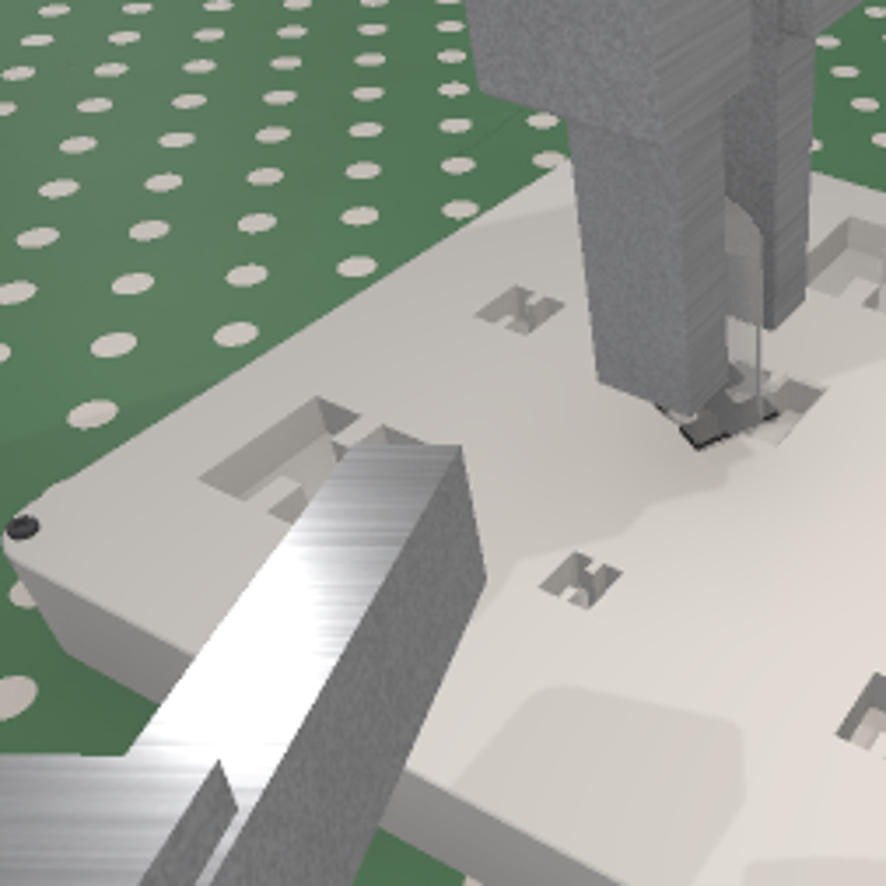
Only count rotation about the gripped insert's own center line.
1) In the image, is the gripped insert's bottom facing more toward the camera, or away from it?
away
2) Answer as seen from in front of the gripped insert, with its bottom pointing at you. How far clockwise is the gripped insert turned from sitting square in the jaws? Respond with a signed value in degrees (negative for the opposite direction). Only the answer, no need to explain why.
-26.9
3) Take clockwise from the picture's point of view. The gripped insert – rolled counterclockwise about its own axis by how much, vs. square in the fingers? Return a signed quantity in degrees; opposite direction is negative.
-26.9
